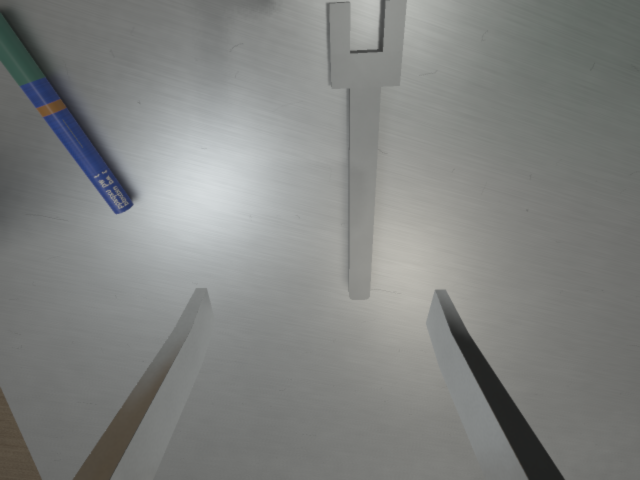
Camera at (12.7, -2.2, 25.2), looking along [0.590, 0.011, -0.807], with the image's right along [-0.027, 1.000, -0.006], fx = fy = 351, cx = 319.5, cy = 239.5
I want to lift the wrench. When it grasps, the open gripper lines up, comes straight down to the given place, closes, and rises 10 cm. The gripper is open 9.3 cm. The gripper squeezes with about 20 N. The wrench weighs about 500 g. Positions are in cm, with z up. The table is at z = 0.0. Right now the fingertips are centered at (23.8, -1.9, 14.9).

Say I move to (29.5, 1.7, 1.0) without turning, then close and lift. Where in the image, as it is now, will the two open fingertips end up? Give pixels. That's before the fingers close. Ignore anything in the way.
(307, 232) and (418, 232)

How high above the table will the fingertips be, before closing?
1.0 cm

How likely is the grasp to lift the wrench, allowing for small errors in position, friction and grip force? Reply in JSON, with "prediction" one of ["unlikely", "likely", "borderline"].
{"prediction": "borderline"}
